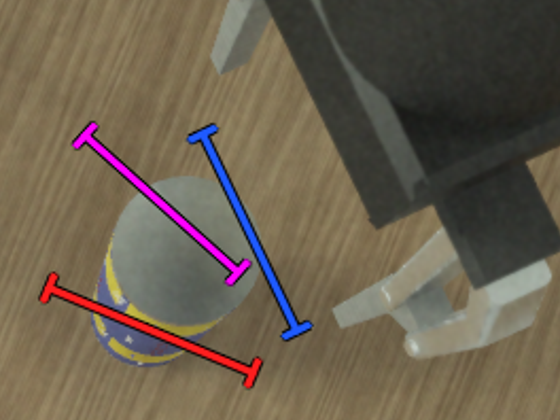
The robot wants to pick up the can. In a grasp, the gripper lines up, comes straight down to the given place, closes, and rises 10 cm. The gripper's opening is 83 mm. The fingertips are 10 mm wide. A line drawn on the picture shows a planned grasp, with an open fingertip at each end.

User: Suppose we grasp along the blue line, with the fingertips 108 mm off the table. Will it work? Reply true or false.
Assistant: false
